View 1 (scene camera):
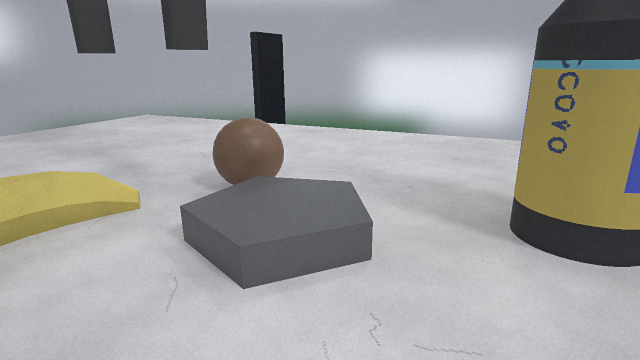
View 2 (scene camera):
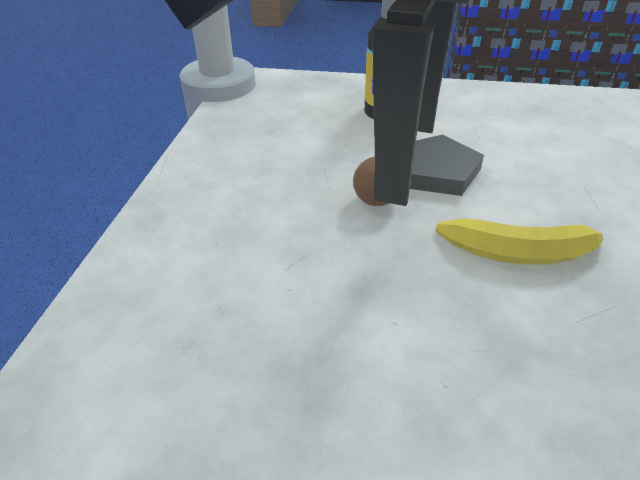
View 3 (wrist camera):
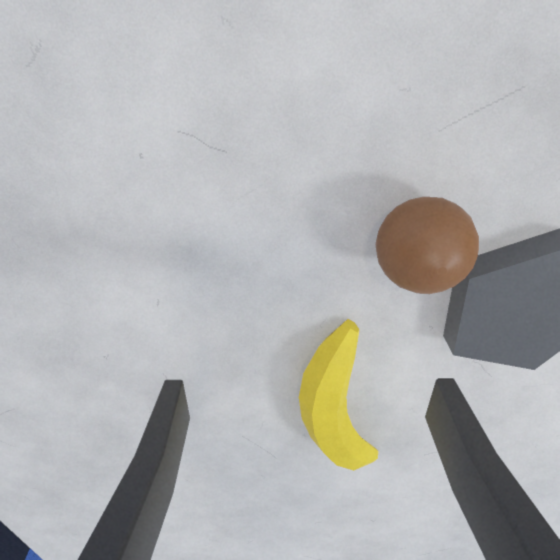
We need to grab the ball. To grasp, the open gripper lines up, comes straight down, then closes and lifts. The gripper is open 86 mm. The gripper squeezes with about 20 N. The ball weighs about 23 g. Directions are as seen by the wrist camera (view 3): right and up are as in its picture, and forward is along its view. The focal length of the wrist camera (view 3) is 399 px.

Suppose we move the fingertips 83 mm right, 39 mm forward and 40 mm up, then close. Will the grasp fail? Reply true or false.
true
